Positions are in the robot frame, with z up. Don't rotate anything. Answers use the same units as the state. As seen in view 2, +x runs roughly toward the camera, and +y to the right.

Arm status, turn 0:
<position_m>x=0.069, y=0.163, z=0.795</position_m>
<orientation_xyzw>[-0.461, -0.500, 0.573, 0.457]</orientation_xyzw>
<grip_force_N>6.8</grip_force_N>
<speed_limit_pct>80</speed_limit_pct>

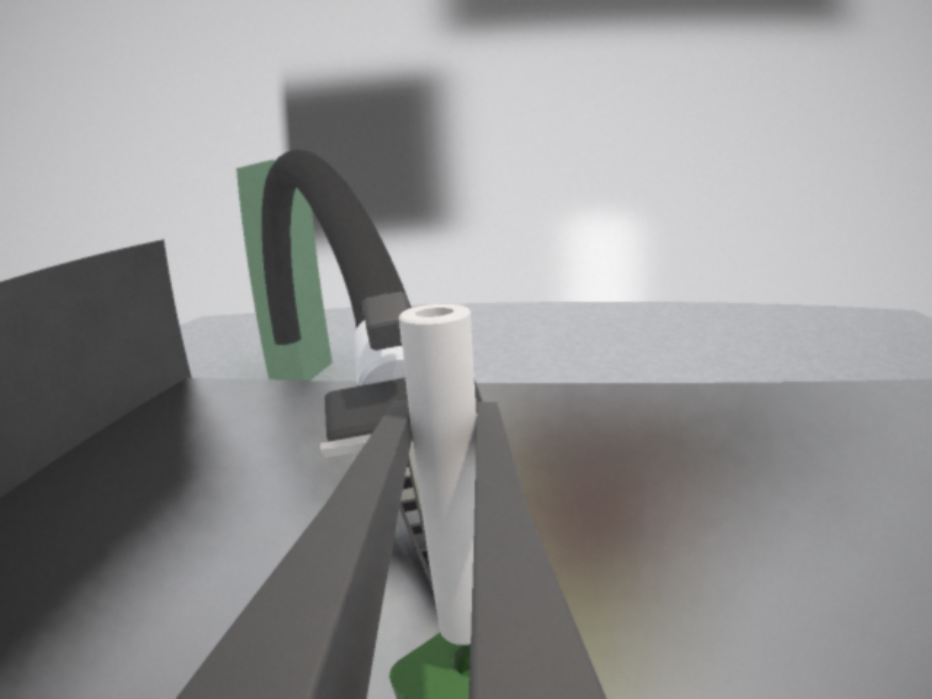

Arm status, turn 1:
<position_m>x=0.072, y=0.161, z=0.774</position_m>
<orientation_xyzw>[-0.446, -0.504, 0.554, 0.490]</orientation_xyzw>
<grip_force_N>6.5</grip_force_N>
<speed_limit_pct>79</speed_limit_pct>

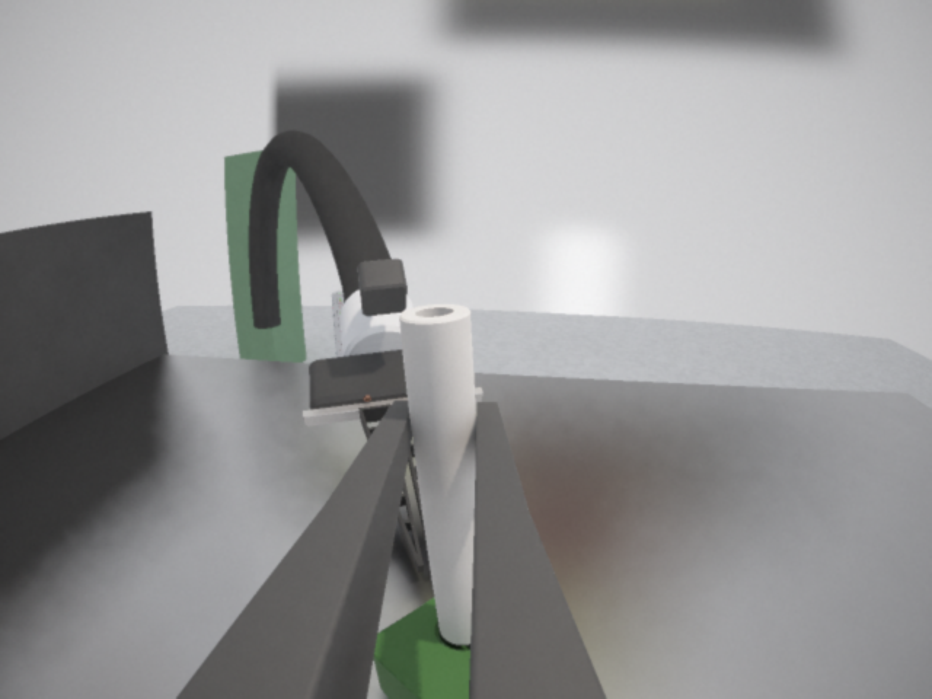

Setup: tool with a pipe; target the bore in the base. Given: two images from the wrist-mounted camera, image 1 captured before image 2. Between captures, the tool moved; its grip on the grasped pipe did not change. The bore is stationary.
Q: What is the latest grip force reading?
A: 6.5 N
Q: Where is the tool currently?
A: x=0.072, y=0.161, z=0.774
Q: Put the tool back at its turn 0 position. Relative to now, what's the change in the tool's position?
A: x=-0.003, y=0.002, z=0.021
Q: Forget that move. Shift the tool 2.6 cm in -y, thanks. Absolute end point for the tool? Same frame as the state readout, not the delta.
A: x=0.072, y=0.135, z=0.774
